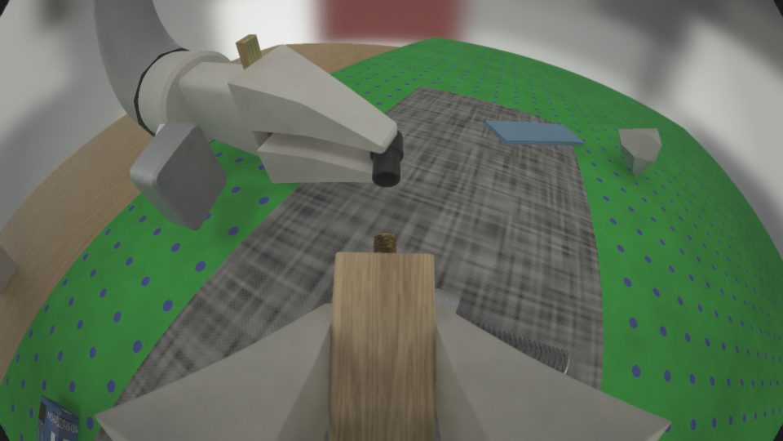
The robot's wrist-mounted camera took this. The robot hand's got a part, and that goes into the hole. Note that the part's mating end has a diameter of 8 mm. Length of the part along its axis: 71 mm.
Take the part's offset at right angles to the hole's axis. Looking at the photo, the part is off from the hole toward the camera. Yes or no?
Yes
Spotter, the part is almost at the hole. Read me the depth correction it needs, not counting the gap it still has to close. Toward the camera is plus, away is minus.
-1.3 mm
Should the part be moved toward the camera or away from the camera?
away from the camera
